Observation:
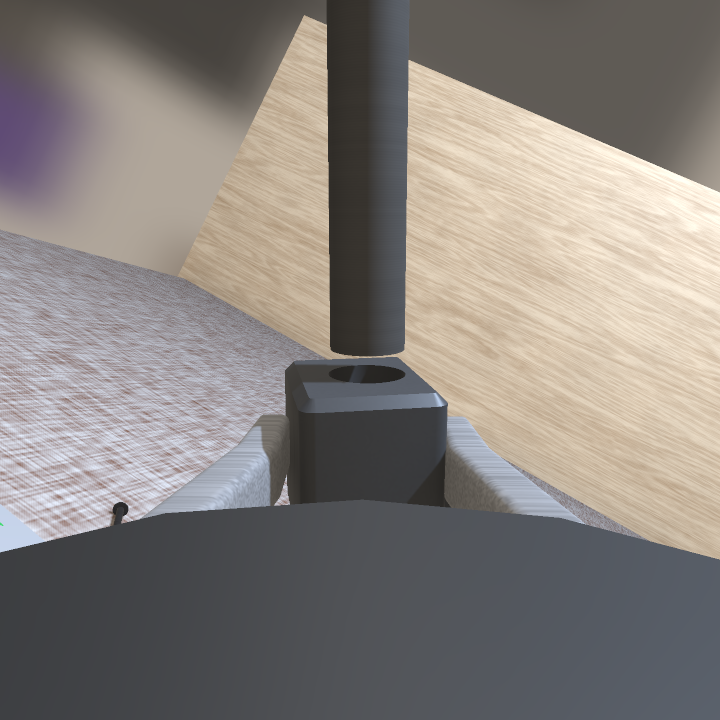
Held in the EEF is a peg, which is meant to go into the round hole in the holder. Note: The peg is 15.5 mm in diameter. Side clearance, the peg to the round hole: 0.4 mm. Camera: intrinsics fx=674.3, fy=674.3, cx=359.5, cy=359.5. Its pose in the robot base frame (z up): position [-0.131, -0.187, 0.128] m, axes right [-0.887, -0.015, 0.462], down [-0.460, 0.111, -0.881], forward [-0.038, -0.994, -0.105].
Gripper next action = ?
It's lined up and straight, so push it straight in.
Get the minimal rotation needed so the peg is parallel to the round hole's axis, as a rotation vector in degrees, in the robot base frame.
[0, 0, 0]
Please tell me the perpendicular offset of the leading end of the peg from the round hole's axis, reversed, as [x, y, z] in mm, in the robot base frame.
[0.1, 0.0, 0.0]
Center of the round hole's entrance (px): [367, 373]
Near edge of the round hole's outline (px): [366, 383]
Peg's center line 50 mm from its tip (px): [367, 93]
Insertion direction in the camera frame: [0.00, 0.98, 0.22]
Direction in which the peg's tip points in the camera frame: [0.00, 0.98, 0.22]
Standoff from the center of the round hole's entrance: 5 mm
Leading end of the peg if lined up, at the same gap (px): [367, 348]
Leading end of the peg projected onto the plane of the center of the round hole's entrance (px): [367, 373]
